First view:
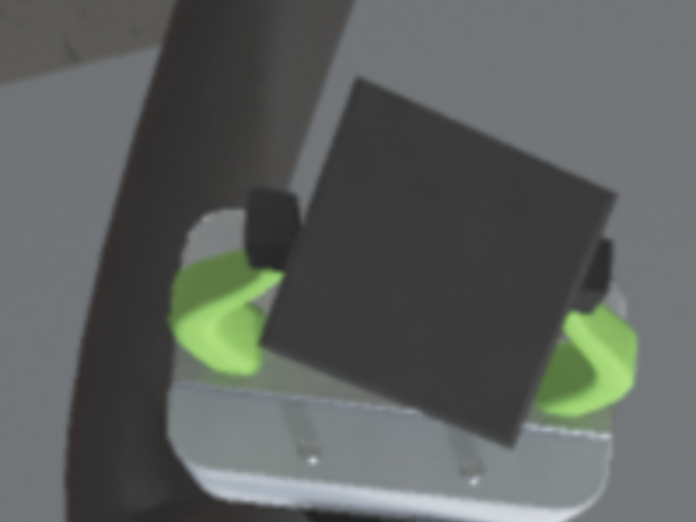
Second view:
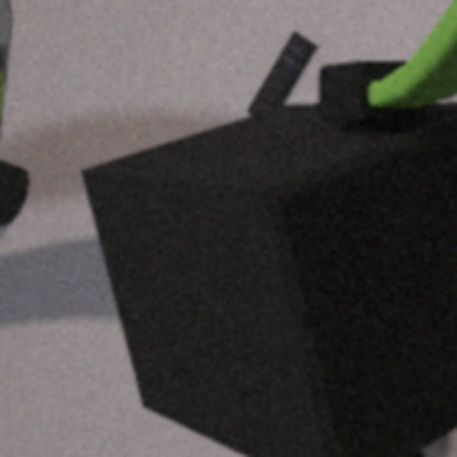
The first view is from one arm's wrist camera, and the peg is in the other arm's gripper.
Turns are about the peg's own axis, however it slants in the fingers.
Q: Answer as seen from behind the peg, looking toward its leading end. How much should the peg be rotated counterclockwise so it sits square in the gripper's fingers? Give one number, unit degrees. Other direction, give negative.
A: -15
